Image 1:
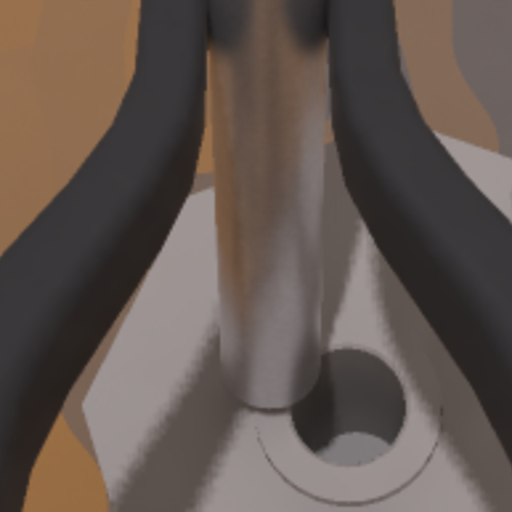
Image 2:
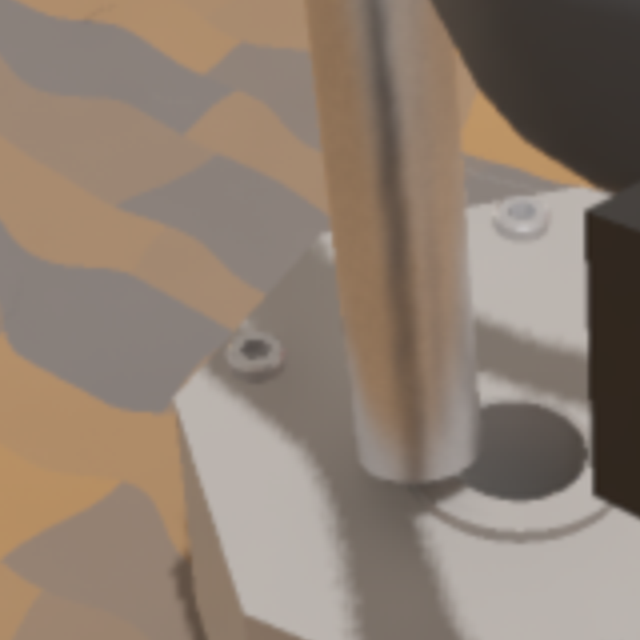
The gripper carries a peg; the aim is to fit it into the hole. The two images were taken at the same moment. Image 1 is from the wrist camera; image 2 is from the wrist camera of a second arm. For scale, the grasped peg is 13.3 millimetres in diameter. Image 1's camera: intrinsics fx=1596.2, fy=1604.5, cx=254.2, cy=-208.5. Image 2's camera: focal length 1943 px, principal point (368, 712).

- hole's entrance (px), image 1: (347, 403)
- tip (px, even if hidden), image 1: (270, 370)
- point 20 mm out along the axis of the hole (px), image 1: (340, 341)
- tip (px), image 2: (420, 459)
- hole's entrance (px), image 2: (516, 446)
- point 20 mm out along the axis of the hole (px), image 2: (528, 301)
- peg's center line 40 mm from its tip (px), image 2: (386, 92)
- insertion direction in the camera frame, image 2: [0.00, 0.62, 0.78]
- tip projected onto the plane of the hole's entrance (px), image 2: (420, 469)
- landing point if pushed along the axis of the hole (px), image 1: (271, 374)
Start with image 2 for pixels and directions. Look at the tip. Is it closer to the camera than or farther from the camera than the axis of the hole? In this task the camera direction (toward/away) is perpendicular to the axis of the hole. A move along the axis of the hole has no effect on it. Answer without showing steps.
closer
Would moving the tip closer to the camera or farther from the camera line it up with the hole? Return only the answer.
farther
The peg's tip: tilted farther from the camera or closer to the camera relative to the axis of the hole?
closer
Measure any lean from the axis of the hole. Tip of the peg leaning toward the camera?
Yes
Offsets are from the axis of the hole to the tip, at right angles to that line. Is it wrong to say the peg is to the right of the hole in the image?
Yes
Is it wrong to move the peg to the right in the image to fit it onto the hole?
No
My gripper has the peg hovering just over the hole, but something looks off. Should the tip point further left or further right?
Further left.
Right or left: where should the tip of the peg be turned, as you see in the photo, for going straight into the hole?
left
